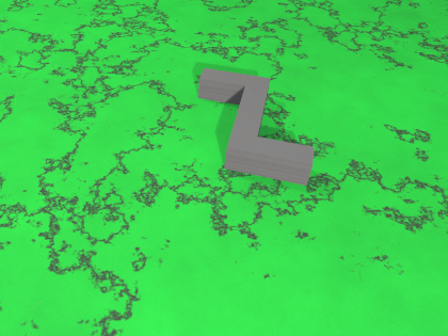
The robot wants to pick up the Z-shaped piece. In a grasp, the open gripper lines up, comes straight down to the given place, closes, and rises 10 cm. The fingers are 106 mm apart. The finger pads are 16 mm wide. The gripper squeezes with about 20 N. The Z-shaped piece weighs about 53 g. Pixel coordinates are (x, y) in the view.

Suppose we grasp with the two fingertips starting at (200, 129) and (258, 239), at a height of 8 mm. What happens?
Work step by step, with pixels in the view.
Way in: clear.
The fingers overlap it by 11 mm from their tips.
They only catch its edge, so the first finger pushes it aside.
Answer: A finger catches its edge, and pushes it aside.
